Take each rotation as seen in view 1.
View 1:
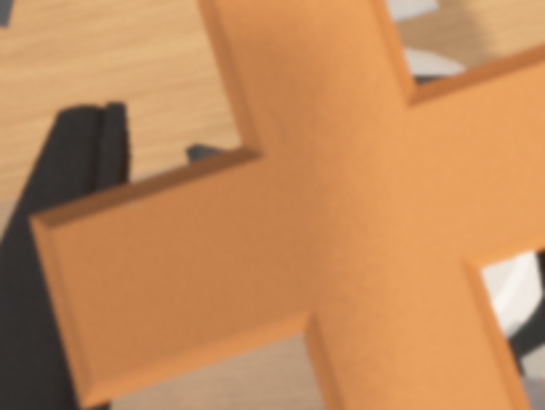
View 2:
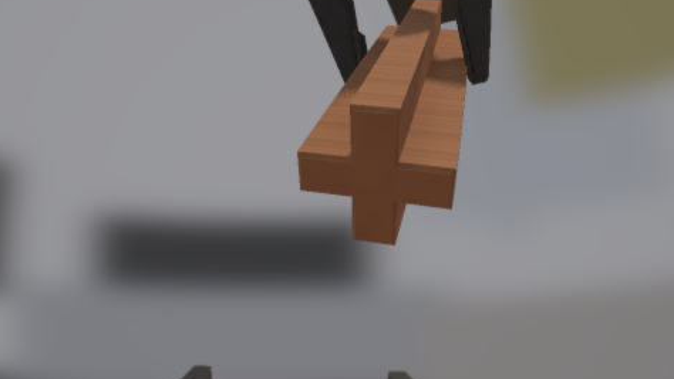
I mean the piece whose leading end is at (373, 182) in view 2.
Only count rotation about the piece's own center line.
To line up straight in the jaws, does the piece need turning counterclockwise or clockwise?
Clockwise
